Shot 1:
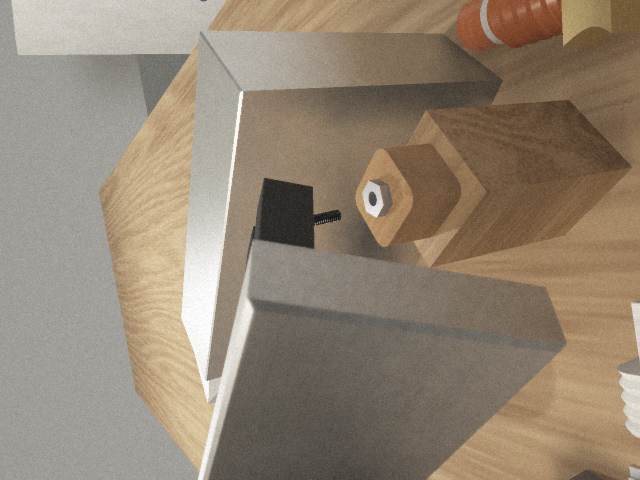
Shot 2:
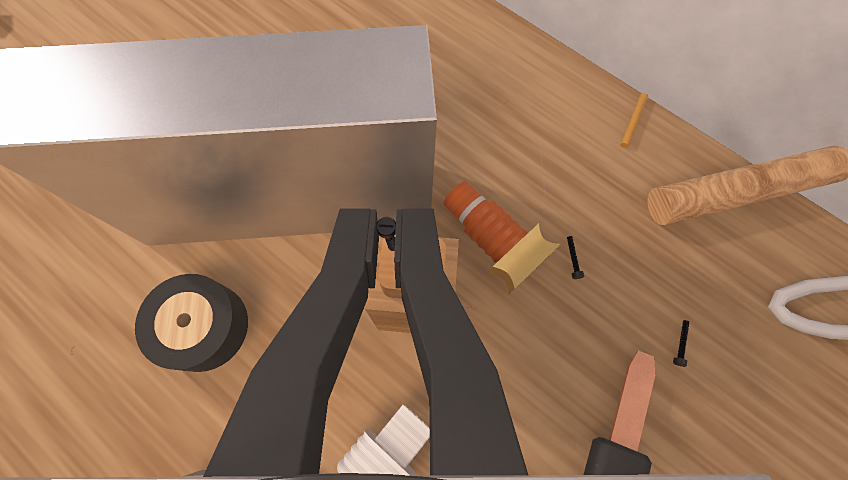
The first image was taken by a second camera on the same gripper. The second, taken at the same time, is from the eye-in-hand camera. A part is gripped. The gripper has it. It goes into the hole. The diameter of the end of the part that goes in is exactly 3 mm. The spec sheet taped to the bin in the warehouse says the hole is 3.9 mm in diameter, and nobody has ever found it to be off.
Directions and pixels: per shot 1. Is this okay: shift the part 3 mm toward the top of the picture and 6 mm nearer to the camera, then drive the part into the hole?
No. Swing the part's rear end 2.5° toward the top of the picture, pivoting on its leading end. Then make that move, and push it straight in.
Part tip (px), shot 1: x=338, y=215
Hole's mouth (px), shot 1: x=372, y=198
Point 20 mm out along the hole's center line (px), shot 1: x=303, y=209
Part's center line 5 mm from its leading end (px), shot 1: x=322, y=218
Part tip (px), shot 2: x=392, y=246
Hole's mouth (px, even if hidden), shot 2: x=412, y=258
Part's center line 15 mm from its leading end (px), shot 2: x=388, y=232
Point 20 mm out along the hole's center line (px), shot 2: x=411, y=239
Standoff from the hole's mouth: 7 mm
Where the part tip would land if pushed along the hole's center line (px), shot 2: x=393, y=253
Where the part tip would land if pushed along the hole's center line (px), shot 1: x=361, y=211
